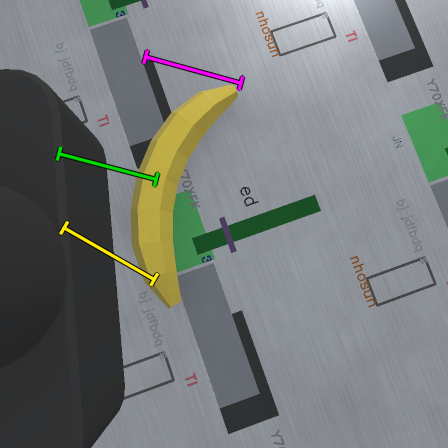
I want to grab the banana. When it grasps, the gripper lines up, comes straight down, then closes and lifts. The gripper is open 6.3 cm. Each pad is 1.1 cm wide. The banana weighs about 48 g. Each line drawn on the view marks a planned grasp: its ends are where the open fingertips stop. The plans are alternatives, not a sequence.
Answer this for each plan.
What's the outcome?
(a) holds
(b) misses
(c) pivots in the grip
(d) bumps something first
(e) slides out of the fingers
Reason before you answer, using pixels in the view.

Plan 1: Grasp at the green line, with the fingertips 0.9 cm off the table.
Open fingertips: (59, 153) and (156, 179)
Way in: a finger hits the banana at (155, 176).
Answer: d

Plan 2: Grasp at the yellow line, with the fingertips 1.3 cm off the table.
Open fingertips: (64, 227) and (154, 279)
Way in: a finger hits the banana at (158, 272).
Answer: d
